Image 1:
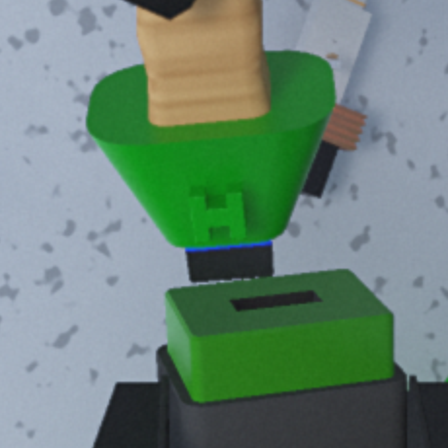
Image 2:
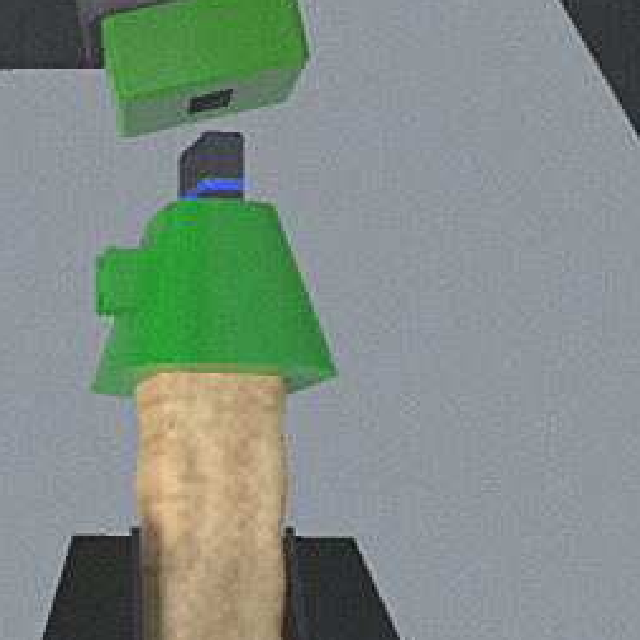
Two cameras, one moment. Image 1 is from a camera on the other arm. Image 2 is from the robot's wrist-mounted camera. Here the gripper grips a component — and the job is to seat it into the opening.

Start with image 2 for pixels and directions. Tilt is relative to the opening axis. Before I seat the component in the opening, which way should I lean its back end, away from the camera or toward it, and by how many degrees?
Away from the camera, by 8 degrees.

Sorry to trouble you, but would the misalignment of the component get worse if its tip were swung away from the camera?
Yes

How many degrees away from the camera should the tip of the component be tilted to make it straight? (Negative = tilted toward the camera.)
-8°

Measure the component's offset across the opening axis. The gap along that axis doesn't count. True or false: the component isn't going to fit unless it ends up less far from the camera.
False

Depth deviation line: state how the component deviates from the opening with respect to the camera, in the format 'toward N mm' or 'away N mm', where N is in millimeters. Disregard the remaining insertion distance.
toward 5 mm

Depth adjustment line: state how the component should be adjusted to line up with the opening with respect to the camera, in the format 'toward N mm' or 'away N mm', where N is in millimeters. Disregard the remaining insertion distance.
away 5 mm

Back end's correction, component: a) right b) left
a

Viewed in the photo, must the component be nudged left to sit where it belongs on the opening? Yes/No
No

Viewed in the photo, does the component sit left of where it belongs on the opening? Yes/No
Yes

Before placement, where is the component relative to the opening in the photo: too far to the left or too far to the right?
It's too far to the left.
